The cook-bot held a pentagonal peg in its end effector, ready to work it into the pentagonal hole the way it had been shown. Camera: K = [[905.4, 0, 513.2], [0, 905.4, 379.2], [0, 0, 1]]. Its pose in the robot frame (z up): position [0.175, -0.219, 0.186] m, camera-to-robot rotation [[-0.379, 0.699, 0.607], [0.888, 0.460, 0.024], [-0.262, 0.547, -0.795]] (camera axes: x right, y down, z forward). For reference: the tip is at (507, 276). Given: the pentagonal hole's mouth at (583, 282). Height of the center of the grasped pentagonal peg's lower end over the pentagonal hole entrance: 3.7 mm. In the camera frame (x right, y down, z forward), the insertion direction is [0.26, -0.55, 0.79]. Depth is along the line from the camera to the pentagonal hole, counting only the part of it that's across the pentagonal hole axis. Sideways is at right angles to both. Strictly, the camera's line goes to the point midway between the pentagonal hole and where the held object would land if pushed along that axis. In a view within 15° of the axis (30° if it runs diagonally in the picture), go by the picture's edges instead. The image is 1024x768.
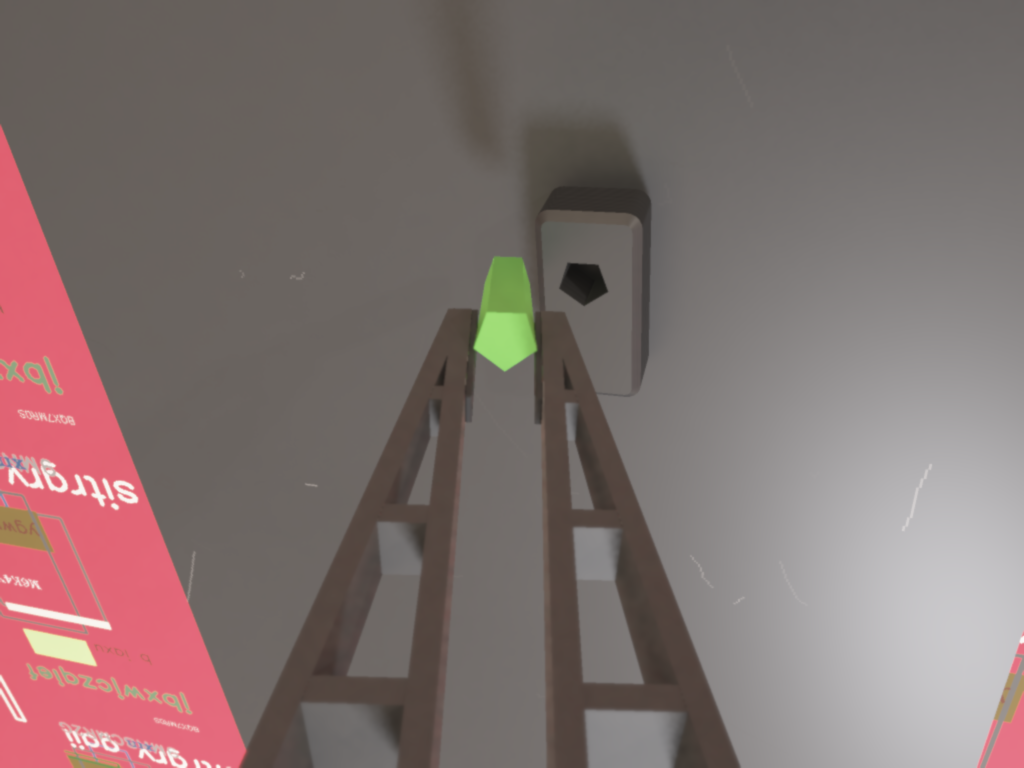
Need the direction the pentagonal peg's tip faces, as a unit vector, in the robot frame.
[0.39, -0.11, -0.91]
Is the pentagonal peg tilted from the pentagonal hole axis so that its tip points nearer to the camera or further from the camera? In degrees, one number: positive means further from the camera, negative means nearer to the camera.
23
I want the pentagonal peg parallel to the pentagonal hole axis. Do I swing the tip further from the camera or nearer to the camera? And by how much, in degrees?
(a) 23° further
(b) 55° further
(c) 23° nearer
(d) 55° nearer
c
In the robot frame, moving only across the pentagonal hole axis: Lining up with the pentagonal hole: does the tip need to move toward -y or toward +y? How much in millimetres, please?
15 mm +y
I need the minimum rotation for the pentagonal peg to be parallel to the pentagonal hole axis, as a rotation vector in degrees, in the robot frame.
[6, 23, 0]
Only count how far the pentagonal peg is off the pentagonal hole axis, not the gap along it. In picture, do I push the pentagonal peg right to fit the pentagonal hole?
Yes
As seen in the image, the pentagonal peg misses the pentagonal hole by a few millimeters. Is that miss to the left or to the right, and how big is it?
To the left, 15 mm
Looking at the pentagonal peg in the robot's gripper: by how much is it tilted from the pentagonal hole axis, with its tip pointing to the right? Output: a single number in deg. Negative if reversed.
-6
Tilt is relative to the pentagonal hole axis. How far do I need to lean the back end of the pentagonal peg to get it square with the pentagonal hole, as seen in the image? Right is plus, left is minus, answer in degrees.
-6°
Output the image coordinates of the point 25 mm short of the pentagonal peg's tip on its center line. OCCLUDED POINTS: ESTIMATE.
(506, 298)
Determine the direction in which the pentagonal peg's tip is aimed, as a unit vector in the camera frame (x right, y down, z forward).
[0.00, -0.28, 0.96]
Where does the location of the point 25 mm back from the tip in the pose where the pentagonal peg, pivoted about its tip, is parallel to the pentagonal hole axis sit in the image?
(473, 335)
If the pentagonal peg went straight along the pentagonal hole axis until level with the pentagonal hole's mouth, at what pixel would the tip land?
(512, 268)
